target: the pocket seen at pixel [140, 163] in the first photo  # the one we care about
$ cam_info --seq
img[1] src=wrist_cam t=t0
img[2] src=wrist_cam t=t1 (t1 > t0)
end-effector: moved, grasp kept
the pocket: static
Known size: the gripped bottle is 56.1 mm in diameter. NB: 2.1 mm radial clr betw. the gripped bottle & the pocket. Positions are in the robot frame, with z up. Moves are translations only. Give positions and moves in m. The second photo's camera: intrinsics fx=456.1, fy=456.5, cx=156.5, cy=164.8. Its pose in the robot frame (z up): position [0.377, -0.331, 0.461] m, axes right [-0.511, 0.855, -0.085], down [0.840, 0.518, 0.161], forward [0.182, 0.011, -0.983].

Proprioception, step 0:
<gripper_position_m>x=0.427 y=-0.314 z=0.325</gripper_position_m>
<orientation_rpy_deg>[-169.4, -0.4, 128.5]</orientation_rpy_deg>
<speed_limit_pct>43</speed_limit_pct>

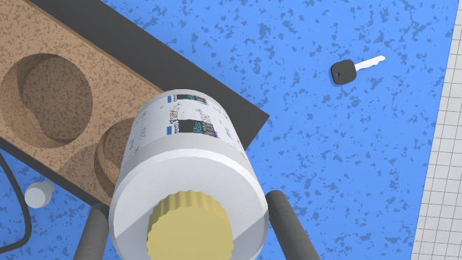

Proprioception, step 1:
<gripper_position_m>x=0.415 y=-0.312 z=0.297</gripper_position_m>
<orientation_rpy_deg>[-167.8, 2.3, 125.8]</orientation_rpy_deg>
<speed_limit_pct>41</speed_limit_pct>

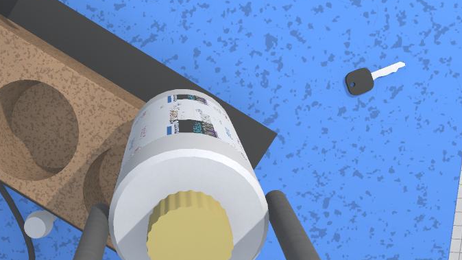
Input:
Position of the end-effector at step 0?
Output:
x=0.427 y=-0.314 z=0.325
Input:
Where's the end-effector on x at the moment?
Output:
0.415 m
